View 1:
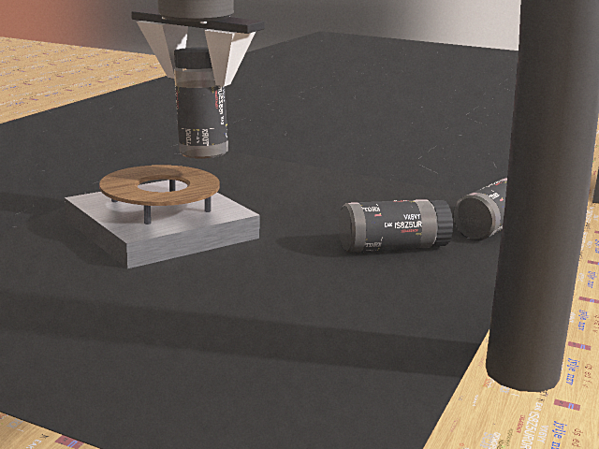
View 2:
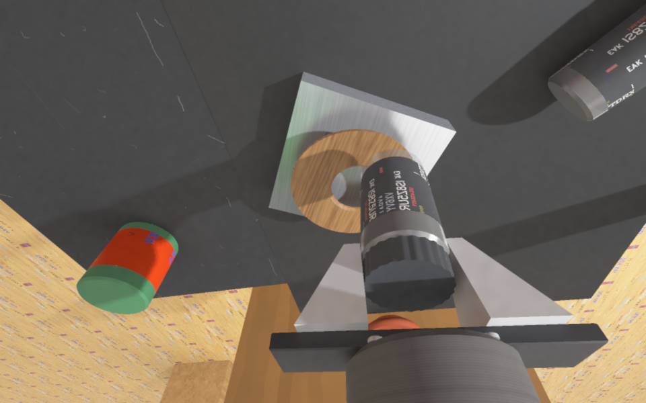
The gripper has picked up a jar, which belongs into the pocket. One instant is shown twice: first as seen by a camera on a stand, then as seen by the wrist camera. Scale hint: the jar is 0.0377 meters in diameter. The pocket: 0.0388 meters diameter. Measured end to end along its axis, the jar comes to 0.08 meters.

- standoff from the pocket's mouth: 22 mm
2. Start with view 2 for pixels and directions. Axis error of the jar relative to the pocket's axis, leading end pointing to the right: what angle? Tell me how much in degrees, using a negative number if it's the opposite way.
4
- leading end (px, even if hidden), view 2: (391, 174)
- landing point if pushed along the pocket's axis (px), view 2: (386, 156)
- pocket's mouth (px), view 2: (357, 189)
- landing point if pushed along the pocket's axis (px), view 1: (204, 179)
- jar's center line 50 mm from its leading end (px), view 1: (200, 89)
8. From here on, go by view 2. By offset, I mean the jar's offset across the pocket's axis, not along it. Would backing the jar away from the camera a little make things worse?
No
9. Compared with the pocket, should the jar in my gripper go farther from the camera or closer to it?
It should go farther from the camera.
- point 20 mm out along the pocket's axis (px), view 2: (359, 207)
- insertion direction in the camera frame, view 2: [0.02, -0.64, 0.77]
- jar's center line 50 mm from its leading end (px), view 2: (400, 234)
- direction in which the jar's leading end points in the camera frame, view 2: [0.09, -0.64, 0.77]
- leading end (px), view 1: (204, 153)
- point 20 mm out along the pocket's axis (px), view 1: (162, 158)
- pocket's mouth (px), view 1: (162, 183)
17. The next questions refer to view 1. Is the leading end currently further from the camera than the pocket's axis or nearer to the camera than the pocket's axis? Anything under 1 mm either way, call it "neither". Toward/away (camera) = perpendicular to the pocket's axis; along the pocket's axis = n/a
further
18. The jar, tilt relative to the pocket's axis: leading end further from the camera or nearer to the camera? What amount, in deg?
nearer, 3°
